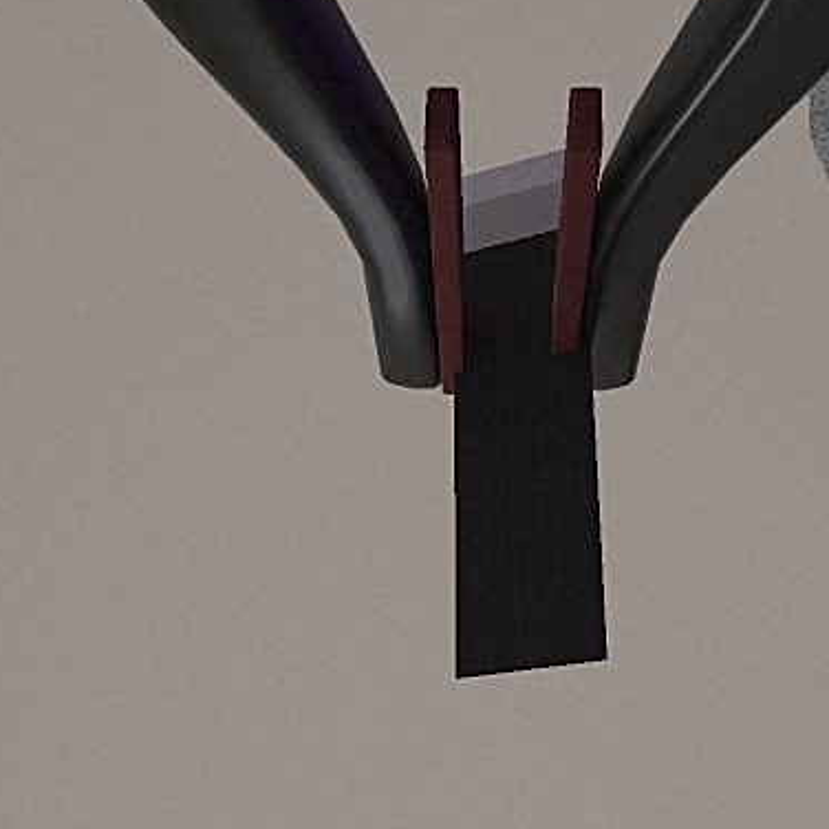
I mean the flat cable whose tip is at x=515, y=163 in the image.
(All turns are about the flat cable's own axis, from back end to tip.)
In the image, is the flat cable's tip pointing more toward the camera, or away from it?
away

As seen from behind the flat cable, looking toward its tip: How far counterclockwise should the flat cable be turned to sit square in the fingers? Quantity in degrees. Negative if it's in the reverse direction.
-17

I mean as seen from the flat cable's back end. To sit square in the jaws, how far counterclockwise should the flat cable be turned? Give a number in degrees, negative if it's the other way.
-17

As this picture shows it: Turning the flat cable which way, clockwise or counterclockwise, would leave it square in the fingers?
clockwise

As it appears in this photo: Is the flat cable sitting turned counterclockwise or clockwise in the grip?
counterclockwise
